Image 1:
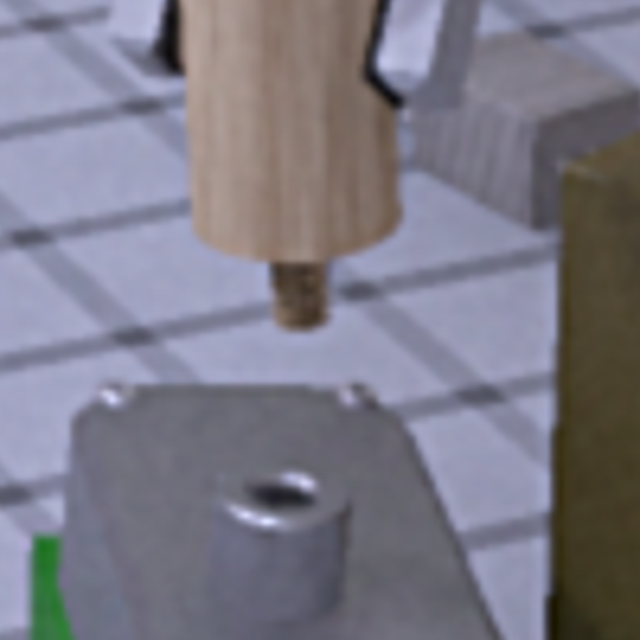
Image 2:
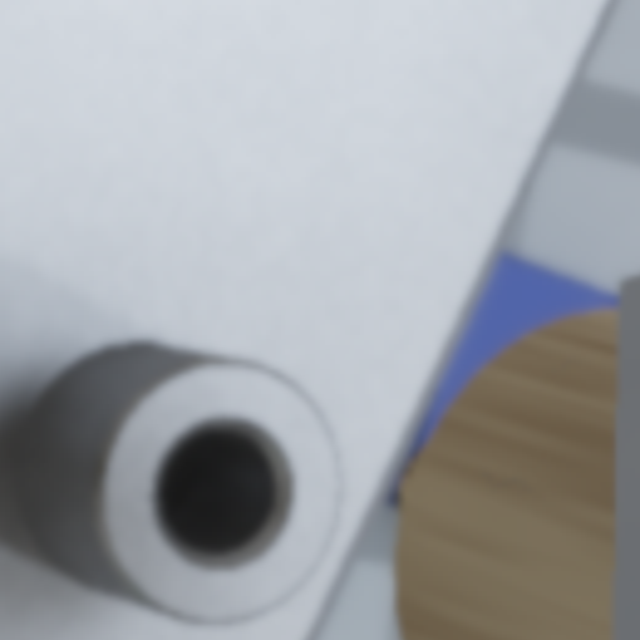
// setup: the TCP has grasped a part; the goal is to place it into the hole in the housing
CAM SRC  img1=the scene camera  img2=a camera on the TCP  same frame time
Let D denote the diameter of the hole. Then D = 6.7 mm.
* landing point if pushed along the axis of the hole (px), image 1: [284, 504]
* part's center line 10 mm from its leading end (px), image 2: [577, 540]
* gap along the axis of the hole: 20 mm

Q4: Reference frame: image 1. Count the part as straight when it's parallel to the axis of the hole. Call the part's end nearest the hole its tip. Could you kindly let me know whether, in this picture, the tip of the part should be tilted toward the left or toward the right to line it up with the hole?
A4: The tip should be tilted toward the left.

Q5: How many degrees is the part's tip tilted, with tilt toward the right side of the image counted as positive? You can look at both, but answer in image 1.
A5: 7.7°
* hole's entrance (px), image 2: [224, 493]

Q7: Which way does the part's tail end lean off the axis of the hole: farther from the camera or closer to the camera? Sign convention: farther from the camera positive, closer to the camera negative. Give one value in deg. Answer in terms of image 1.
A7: 0.0

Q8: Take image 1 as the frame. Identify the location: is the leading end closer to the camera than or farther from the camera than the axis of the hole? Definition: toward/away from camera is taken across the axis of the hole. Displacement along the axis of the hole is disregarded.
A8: closer

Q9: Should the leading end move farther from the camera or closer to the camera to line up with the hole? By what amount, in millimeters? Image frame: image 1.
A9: farther, 3 mm
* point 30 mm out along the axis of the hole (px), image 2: [518, 574]
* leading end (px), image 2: [447, 494]
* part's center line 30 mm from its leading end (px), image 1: [287, 41]
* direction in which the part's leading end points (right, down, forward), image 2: [-0.61, -0.24, 0.75]
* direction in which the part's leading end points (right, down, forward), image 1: [0.09, 0.94, 0.34]
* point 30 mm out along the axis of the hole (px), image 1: [310, 221]
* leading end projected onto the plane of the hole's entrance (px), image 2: [254, 448]
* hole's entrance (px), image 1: [283, 491]
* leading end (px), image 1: [302, 321]

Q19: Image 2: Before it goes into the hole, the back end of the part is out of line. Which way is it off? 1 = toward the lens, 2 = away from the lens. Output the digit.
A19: 2

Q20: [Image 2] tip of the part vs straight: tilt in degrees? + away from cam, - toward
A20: -7.0°
